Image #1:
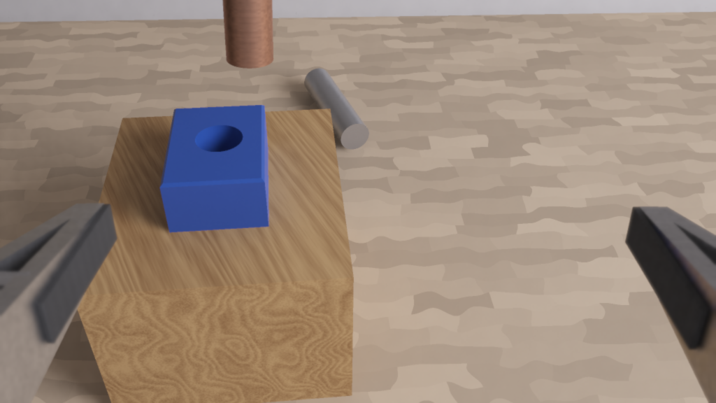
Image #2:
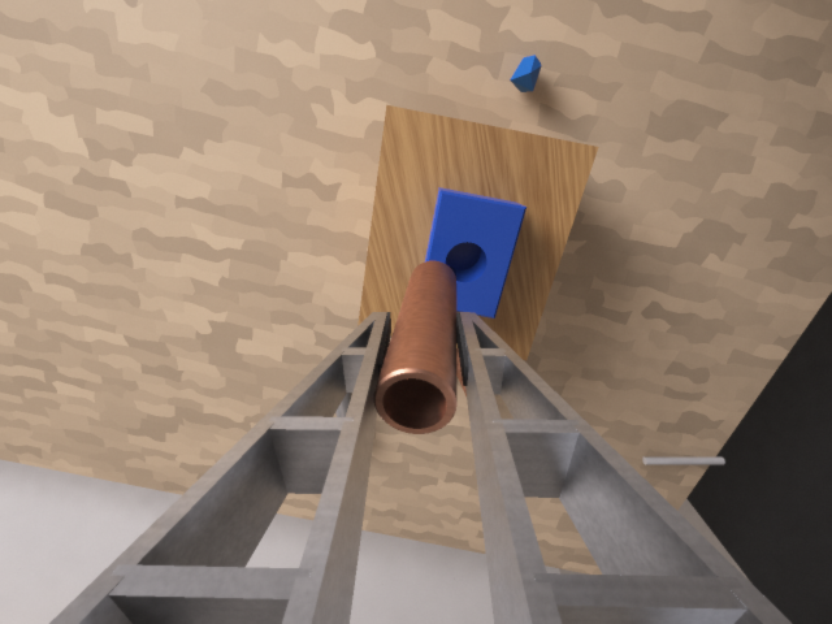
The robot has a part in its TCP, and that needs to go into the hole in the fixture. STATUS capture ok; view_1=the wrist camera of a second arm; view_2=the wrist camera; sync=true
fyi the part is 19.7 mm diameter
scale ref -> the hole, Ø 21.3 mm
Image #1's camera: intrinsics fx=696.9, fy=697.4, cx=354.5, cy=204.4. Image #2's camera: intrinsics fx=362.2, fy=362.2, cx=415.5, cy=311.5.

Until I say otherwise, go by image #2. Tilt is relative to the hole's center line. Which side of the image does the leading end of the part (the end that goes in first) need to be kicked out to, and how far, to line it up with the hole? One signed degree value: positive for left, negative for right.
3°

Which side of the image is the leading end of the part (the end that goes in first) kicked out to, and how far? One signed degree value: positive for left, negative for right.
-3°

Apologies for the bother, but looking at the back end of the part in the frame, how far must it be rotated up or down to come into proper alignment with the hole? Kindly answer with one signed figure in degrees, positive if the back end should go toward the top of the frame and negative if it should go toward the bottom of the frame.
+5°

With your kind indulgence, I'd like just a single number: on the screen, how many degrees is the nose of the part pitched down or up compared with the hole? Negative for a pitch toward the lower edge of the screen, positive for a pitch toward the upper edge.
+5°

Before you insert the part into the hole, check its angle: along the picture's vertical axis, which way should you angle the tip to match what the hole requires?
Down

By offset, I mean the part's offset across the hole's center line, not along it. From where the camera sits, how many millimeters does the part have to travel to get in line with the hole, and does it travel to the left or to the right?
17.1 mm, to the right
